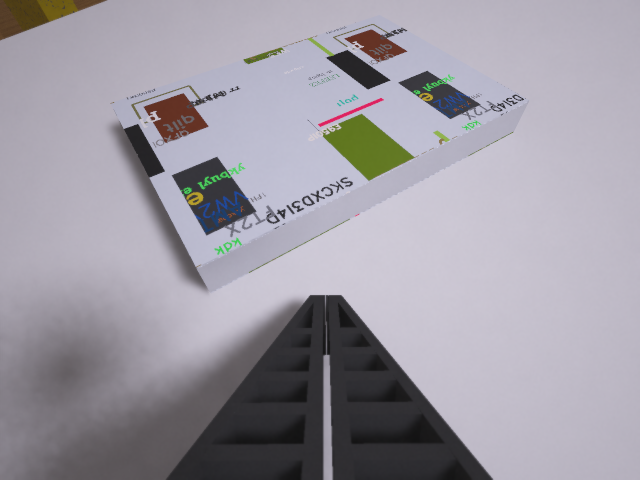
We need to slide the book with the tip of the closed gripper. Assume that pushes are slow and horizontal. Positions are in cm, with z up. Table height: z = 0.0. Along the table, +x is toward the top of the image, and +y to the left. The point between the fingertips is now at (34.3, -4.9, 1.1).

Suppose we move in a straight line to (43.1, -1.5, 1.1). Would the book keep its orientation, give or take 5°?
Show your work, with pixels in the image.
The push goes from (325, 304) to (260, 151).
In the image, it goes mostly up.
The center of mass is at (317, 118).
The push's line passes left of the center of mass.
Pushing up, left of the center of mass, turns it clockwise.
Answer: No
